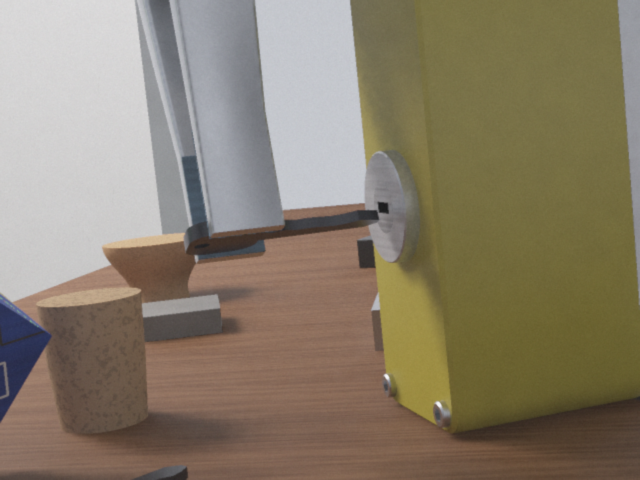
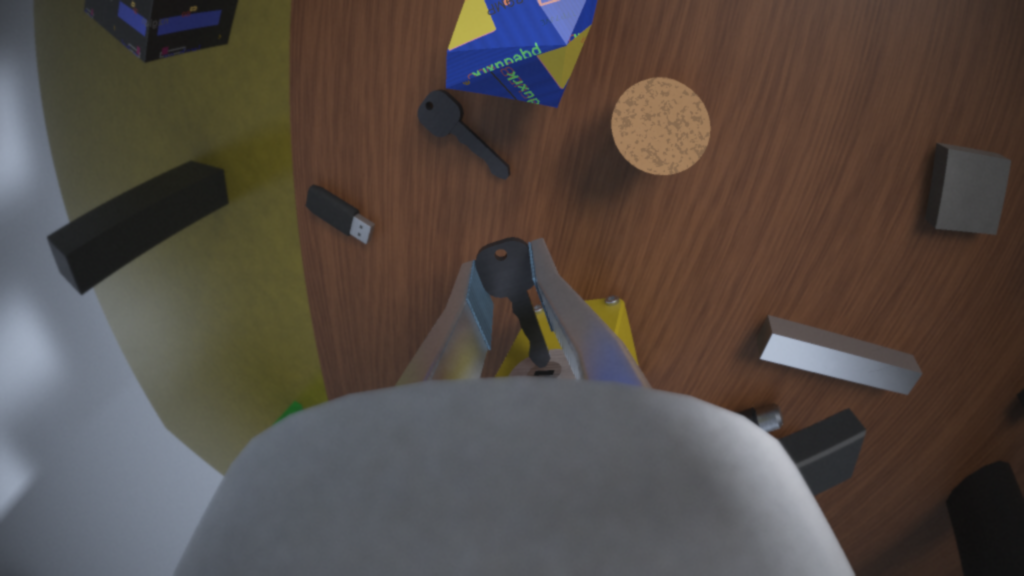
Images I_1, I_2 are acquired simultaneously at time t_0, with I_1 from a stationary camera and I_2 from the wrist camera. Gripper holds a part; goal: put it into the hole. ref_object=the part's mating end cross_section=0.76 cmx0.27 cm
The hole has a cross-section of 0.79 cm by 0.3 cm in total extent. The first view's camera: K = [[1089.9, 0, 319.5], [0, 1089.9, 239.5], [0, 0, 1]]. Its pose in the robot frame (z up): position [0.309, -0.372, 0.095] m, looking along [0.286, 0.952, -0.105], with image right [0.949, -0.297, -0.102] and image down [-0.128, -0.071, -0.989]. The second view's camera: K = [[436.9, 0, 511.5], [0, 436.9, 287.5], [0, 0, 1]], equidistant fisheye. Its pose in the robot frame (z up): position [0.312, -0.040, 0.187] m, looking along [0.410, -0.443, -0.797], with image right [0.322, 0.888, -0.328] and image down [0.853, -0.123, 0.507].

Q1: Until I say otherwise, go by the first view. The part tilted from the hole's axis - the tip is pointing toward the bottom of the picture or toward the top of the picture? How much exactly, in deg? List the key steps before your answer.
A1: Tip at (377, 216)
50 mm back along its center line: (188, 240)
If it were straight, that would be at (189, 241)
The difference has a component of 0.6 px toward the top of the picture
At about 4.02 px/mm, that's 0.6 / 4.02 = 0.1 mm
Its back end leans asin(0.1 / 50) = 0° that way
=> 0°
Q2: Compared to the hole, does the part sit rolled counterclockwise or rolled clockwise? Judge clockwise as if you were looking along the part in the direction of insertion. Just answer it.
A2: counterclockwise
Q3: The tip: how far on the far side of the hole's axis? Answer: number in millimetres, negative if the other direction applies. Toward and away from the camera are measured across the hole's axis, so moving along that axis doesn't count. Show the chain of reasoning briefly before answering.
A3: The first view: tip at (377, 216), hole at (383, 207)
The second view: tip at (542, 365), hole at (544, 373)
Let g be the gap along the axis, d the offset away from the first view's camera, and s the offset downward in the first view
s ≈ 2.1 mm
In the first view it looks 1.9 mm out along the axis: 0.94 g + 0.34 d = 1.9
In the second view it looks 0.6 mm across the axis (right is positive): 0.91 d + 0.4 s = 0.6
Solving: g = 2.1 mm, d = -0.3 mm
=> -0.3
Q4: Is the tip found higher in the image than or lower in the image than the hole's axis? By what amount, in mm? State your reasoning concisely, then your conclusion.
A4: Tip at (377, 216), hole at (383, 207)
Gap along the axis ≈ 2.1 mm
Pushed straight in, it lands at (384, 215)
Its miss has a component of 7.8 px toward the bottom of the picture
Scale that way ≈ 3.81 px/mm
Offset = 7.8 / 3.81 = 2.0 mm
=> 2.0 mm lower
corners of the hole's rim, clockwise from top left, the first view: (377, 201), (388, 202), (389, 214), (378, 212)
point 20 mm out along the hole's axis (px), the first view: (310, 217)
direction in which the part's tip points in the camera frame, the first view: [0.95, -0.13, 0.28]
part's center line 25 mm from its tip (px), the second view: (522, 309)
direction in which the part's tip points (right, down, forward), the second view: [0.32, 0.85, 0.41]
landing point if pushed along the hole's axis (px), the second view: (544, 369)
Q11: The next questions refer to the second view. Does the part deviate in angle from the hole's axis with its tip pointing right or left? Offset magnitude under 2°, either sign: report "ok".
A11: ok
